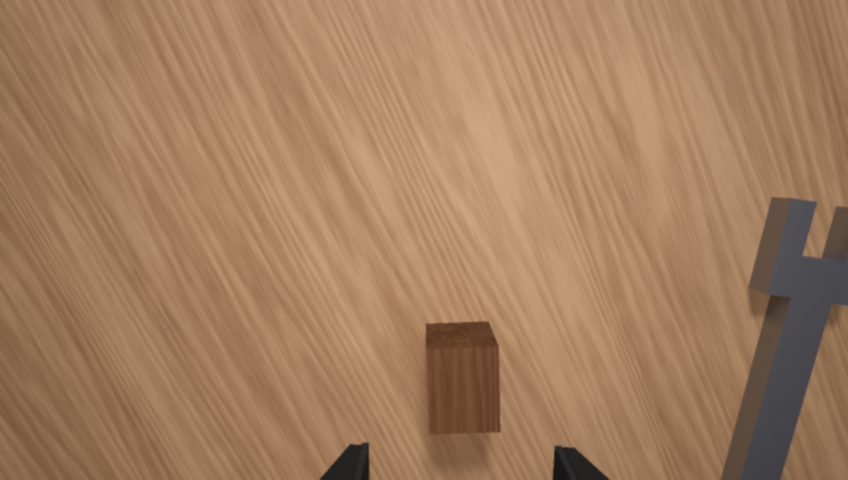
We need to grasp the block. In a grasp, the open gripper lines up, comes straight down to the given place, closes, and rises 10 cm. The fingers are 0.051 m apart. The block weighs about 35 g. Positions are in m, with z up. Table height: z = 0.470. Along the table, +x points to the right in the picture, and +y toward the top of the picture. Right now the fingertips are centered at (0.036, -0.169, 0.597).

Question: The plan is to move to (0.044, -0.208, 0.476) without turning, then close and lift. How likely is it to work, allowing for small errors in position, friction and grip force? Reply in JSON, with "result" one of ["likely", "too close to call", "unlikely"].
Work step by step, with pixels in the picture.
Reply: Open fingertips: (412, 387) and (502, 388)
Their height above the table: 0.006 m
Way in: clear.
The fingers overlap it by 0.030 m from their tips.
Width at the pads: 0.035 m
Once gripped, the pads press on it head-on.
Weight: about 35 g
Center of mass: (460, 374), 0.014 m horizontally from the middle of where it's gripped
The pads can hold that.
Answer: {"result": "likely"}

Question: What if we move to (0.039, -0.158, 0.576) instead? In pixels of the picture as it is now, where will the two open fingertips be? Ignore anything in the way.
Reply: (386, 393) and (544, 395)

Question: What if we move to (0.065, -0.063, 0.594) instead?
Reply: (478, 68) and (685, 69)

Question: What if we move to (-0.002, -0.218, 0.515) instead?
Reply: (314, 446) and (420, 447)
